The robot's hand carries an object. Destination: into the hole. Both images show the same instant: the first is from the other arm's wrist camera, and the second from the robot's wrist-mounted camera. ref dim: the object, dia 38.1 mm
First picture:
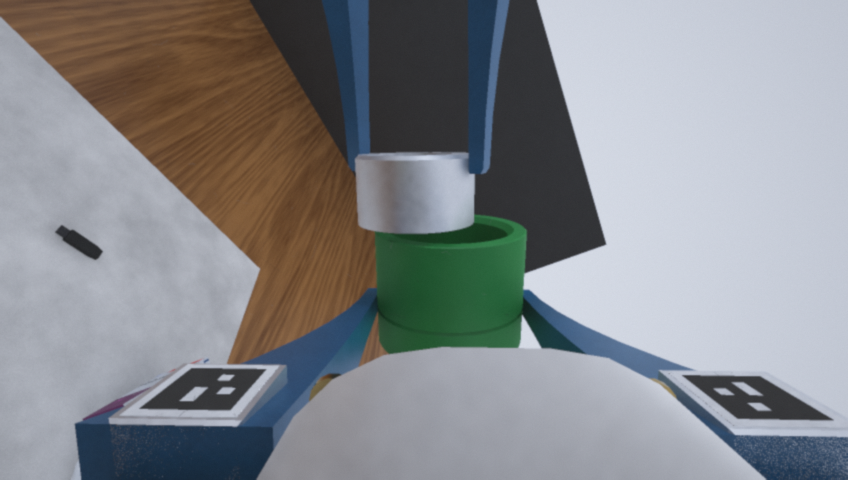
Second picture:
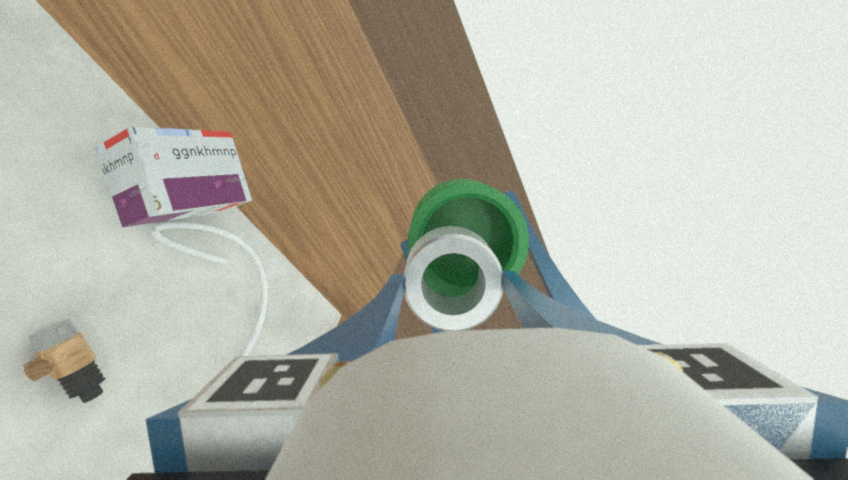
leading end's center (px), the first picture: (416, 221)
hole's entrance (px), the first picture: (449, 227)
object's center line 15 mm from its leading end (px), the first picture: (415, 175)
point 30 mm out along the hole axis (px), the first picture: (450, 139)
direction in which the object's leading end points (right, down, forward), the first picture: [0.01, 0.97, 0.23]
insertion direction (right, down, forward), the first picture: [0.01, 0.97, 0.25]
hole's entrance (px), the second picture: (468, 244)
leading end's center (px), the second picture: (450, 270)
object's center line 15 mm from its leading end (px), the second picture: (452, 279)
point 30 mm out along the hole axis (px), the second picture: (476, 260)
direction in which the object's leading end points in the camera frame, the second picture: [0.02, -0.17, 0.98]
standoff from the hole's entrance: 3.6 mm
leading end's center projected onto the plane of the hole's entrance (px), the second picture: (450, 268)
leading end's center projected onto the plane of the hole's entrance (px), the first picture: (416, 231)
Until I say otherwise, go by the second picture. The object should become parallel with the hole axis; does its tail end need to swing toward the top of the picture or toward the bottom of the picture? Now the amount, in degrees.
1° down
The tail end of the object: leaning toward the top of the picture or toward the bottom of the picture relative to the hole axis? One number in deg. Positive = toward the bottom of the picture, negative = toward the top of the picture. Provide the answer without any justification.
-1
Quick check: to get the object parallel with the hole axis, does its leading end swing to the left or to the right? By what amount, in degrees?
1° left
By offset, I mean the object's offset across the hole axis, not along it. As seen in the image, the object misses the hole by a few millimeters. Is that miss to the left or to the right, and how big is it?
To the left, 7.6 mm
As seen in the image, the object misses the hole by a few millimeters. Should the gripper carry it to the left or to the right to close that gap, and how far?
To the right, 7.6 mm
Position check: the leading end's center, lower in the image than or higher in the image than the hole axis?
lower
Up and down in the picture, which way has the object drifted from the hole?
Down
